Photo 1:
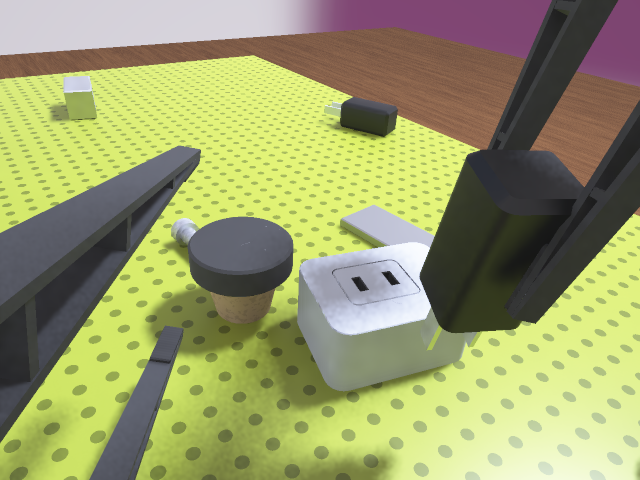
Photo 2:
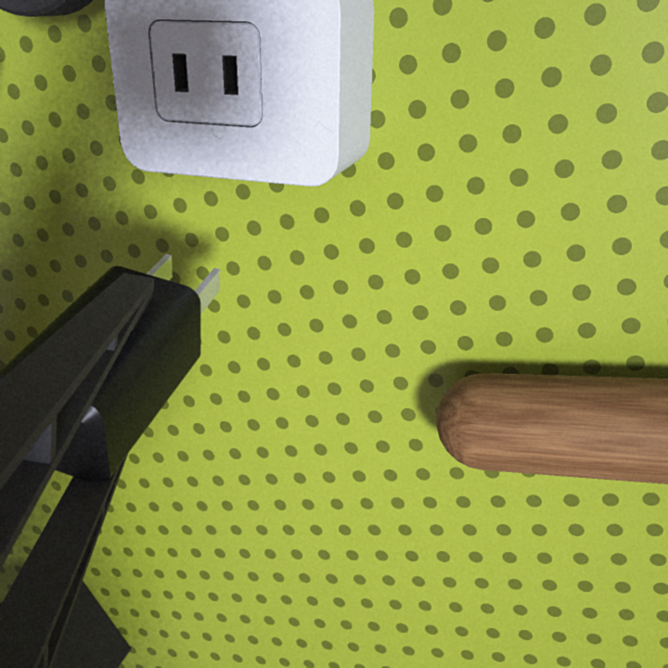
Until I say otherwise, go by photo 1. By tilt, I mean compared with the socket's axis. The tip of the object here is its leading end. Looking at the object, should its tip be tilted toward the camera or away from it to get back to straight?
toward
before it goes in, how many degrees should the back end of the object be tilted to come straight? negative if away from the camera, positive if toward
-9°
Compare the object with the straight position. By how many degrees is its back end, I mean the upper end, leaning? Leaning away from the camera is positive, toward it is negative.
-9°
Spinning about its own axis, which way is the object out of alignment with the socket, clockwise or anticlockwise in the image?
It's out clockwise.
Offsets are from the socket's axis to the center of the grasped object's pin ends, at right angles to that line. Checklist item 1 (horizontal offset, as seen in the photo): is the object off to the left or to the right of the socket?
Right
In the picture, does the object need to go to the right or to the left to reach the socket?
It needs to go to the left.
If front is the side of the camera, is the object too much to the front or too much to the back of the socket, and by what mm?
Too much to the front, 36 mm.
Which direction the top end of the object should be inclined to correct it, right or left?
It should be inclined to the left.
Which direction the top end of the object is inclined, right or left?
It is inclined to the right.
